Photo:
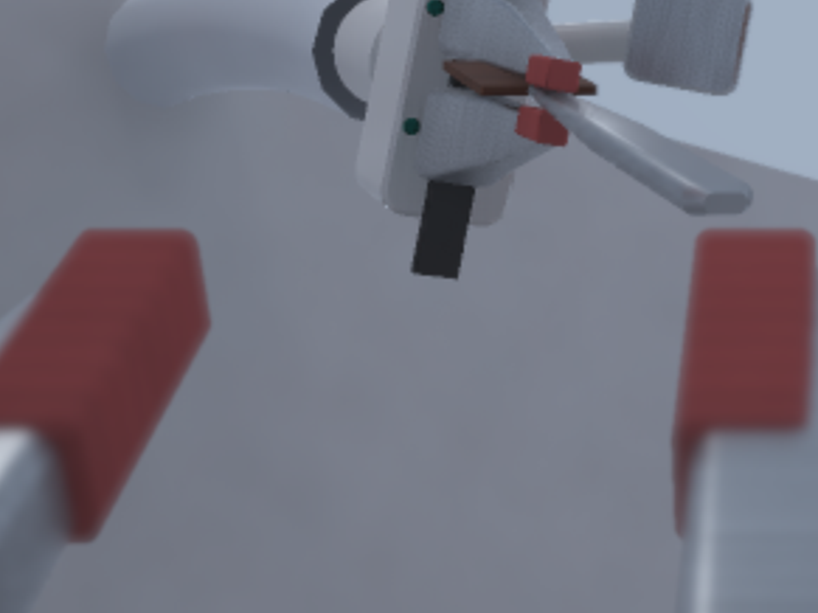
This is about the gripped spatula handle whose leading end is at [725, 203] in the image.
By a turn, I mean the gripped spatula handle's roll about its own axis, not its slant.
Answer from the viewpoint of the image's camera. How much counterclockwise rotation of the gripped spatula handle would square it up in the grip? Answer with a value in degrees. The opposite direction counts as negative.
-10
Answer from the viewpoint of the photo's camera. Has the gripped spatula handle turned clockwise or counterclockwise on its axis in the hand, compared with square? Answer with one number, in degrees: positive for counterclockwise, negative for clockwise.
10
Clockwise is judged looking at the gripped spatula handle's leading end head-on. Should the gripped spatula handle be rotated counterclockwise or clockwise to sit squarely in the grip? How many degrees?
Clockwise, 10°
